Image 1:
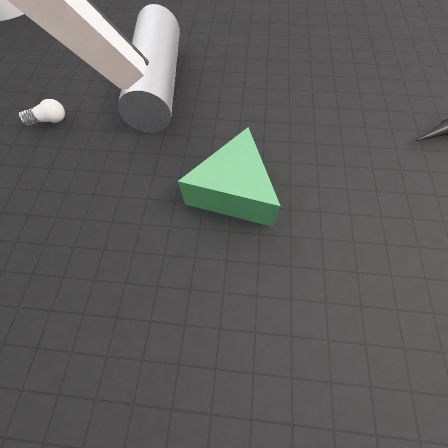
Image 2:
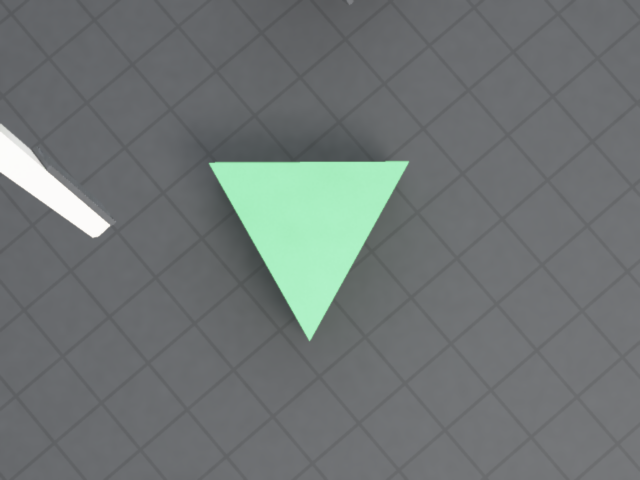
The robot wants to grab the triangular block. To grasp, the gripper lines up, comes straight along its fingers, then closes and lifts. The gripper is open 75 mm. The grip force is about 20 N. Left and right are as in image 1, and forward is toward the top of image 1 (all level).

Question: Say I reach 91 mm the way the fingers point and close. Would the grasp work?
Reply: No.
